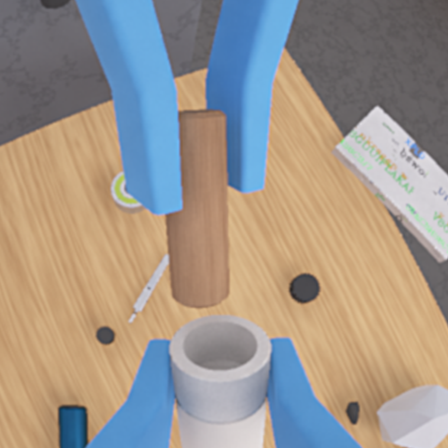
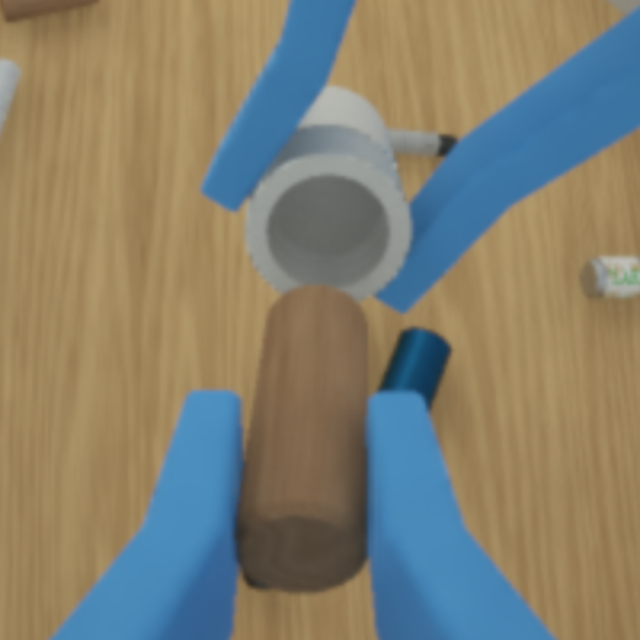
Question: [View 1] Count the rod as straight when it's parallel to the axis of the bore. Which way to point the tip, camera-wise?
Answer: Away from the camera.
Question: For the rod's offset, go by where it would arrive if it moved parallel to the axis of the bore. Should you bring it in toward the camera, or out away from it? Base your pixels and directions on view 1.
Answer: In toward the camera
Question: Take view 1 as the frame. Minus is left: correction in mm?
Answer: 5 mm
